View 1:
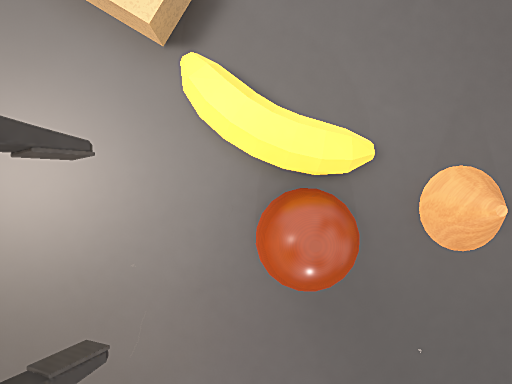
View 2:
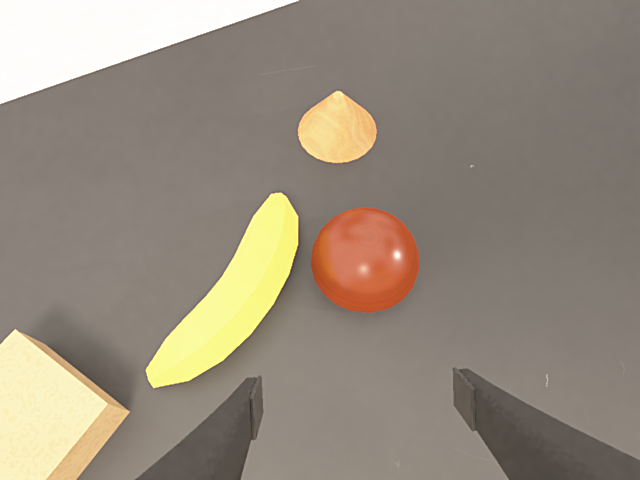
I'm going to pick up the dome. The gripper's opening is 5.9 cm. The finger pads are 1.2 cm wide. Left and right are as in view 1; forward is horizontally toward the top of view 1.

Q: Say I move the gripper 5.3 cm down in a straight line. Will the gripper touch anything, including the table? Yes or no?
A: No
